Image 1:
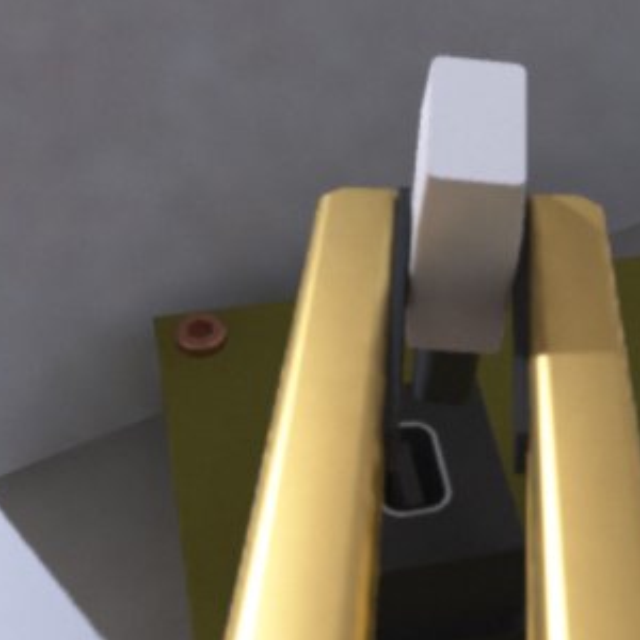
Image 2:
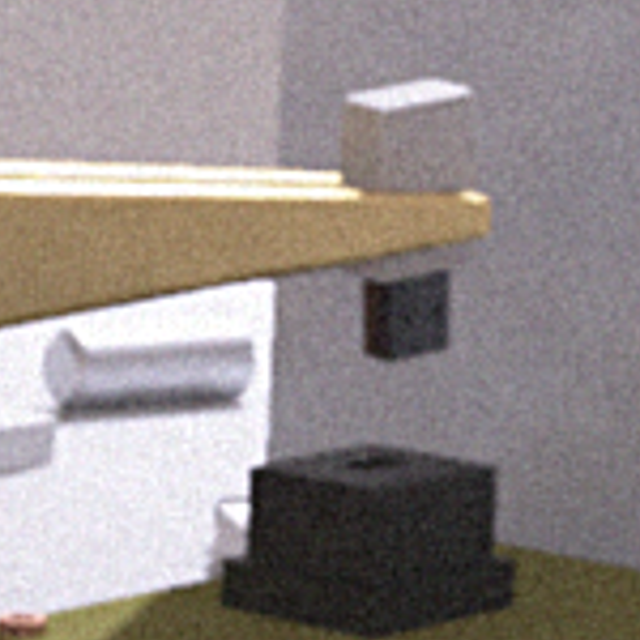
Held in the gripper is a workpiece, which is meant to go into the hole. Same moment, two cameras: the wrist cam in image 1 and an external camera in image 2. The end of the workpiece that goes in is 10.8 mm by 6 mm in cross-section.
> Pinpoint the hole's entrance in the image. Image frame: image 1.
(407, 467)
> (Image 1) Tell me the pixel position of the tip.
(443, 360)
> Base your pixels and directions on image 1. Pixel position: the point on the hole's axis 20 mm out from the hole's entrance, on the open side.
(405, 331)
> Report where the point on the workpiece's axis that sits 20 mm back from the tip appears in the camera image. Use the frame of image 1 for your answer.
(463, 222)
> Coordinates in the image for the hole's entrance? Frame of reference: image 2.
(373, 464)
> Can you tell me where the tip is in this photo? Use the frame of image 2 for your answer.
(405, 351)
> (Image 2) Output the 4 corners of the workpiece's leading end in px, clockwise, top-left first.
(355, 353), (424, 338), (456, 348), (387, 364)
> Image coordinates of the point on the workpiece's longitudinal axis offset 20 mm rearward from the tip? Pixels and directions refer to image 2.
(407, 194)
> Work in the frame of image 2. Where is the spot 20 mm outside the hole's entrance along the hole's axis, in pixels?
(381, 306)
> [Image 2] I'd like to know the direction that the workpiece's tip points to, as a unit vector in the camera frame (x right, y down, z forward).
[0.06, 0.95, 0.31]
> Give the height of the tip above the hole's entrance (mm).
14.8 mm
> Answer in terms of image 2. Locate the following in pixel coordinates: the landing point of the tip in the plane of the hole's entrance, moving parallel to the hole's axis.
(400, 468)
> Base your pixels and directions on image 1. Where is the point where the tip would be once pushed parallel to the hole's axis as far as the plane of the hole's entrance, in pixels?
(442, 459)
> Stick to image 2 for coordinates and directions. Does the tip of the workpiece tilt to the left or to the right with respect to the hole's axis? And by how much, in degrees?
Right, 2 degrees
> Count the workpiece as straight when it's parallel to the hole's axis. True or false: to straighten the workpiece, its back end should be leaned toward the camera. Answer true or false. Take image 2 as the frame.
false
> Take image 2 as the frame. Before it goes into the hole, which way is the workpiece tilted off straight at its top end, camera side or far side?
Camera side
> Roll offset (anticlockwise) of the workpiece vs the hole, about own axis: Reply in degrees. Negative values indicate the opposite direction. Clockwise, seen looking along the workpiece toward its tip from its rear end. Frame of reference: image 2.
-13
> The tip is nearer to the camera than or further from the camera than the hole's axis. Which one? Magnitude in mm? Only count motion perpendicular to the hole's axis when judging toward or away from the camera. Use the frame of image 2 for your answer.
Nearer, 1.9 mm
